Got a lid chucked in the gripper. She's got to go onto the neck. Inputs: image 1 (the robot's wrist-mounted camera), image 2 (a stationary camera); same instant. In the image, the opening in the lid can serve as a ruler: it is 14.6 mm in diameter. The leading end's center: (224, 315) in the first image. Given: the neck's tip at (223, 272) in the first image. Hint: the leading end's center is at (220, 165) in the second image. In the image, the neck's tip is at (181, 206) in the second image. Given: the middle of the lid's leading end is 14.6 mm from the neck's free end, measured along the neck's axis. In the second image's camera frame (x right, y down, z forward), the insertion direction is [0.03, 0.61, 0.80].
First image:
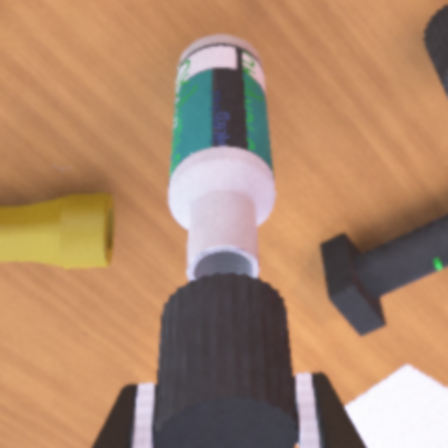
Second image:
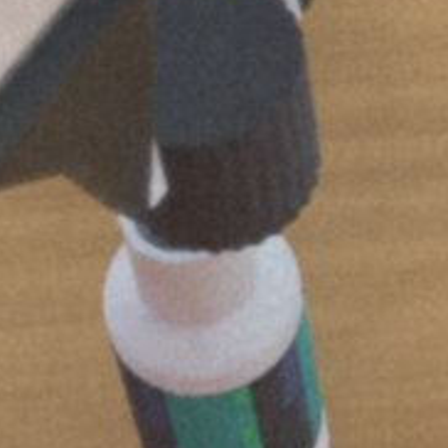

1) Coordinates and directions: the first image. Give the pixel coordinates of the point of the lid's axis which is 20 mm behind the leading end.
(226, 440)

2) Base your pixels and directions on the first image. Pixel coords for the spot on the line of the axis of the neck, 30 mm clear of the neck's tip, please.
(226, 437)

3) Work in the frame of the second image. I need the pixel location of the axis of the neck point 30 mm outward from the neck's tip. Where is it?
(145, 50)

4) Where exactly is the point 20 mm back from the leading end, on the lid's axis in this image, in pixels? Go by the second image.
(198, 56)

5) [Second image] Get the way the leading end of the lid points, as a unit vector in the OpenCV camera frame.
[0.03, 0.61, 0.80]

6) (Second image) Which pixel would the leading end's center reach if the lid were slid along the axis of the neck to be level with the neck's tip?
(235, 237)

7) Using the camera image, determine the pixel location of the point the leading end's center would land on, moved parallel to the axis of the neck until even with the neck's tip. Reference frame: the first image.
(223, 245)

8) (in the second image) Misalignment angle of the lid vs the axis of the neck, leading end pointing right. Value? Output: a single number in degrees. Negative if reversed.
0

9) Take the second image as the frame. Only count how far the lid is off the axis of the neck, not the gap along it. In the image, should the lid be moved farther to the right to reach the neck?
No

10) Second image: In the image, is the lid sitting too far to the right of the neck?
Yes

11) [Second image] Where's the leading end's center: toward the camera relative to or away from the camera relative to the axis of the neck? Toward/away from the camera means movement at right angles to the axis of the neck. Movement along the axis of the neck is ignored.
Toward

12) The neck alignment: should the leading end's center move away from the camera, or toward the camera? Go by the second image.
Away
